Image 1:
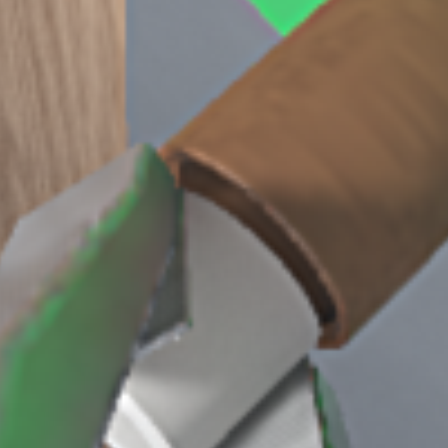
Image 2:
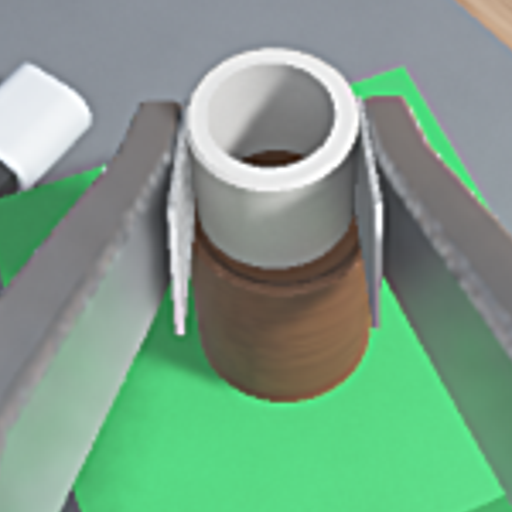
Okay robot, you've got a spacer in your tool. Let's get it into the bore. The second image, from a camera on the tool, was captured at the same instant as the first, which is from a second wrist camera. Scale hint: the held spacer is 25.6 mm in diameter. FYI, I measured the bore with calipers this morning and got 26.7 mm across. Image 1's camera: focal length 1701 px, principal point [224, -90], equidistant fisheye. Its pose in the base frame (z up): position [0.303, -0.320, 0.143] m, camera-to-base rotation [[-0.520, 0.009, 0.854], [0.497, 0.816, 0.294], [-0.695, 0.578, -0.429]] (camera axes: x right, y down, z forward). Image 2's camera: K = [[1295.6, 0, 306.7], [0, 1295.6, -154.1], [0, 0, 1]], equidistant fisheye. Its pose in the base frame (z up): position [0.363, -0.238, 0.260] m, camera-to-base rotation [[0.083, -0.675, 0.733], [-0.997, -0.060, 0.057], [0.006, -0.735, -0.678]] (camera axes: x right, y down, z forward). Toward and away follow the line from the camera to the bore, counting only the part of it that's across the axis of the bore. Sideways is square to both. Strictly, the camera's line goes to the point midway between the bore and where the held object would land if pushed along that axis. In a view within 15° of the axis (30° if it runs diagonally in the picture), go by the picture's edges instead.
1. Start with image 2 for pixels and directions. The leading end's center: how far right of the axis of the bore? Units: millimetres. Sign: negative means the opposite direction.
-1.0

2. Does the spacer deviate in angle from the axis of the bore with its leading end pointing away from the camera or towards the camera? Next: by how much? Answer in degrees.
1° away
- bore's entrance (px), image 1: [246, 251]
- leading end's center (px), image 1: [239, 269]
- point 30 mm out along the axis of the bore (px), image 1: [66, 419]
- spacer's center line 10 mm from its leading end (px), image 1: [182, 325]
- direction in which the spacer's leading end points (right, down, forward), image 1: [0.68, -0.59, 0.44]
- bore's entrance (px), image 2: [282, 205]
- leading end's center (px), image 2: [275, 198]
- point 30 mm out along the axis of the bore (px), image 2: [280, 97]
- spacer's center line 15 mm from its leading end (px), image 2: [272, 148]
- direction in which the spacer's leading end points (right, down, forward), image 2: [0.01, 0.73, 0.69]
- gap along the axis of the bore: 2.1 mm
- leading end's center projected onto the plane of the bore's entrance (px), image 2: [276, 205]
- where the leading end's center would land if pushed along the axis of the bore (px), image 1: [251, 258]
